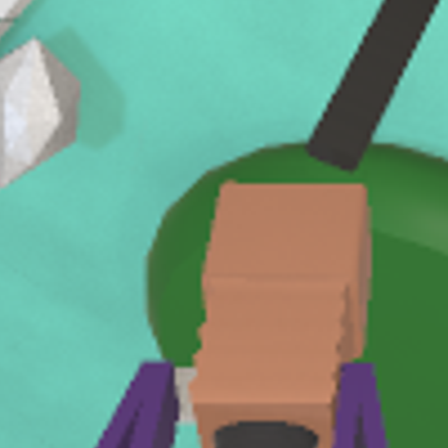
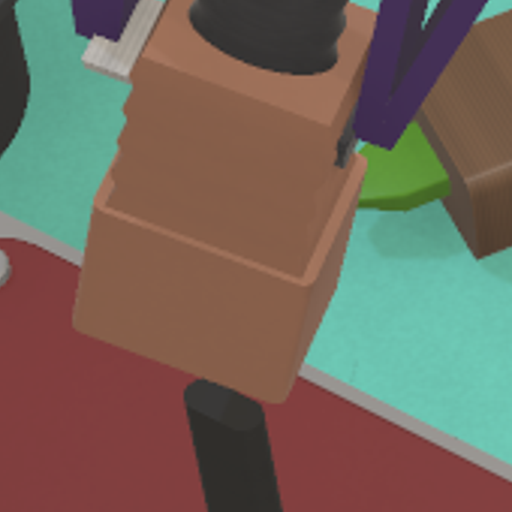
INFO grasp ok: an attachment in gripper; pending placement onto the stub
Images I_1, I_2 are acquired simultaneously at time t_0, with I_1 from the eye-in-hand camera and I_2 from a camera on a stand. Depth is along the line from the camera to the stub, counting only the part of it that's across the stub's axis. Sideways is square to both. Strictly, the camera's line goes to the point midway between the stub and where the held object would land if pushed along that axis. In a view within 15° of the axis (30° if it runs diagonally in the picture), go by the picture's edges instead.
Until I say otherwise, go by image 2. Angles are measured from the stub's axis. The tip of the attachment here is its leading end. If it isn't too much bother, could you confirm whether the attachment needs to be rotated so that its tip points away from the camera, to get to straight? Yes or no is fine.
No
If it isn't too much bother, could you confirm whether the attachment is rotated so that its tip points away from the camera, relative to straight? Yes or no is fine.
Yes
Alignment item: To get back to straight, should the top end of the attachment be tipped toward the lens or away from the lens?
The top end should be tipped 6° away from the lens.
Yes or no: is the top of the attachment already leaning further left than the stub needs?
no
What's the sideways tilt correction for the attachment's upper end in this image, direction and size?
Left, 13°
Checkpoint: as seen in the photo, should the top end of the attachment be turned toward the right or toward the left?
left
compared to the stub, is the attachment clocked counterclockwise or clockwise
counterclockwise
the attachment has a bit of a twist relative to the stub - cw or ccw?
ccw
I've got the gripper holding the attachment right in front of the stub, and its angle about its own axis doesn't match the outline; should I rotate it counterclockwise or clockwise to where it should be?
Rotate it 16° clockwise.
